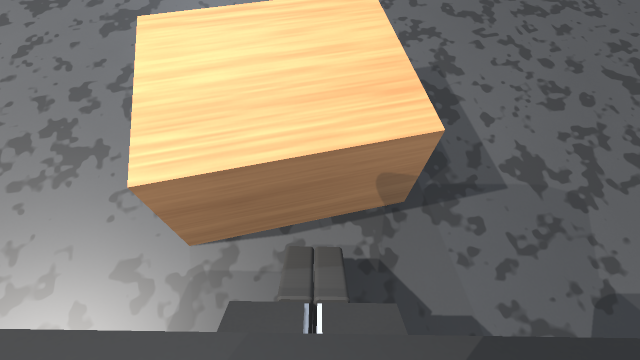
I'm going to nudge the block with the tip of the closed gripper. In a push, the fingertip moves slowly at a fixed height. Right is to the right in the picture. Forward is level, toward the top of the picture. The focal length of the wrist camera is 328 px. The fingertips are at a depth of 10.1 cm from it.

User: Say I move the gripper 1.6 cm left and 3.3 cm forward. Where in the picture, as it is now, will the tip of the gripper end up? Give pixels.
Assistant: (270, 182)

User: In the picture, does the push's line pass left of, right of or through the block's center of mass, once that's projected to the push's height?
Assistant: Left of it

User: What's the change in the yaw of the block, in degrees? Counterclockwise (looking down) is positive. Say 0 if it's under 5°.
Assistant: -15

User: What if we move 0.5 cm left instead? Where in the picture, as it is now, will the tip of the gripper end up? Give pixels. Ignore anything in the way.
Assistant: (296, 275)

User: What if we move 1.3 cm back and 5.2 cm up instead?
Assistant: (314, 286)

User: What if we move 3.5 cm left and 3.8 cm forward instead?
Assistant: (219, 169)
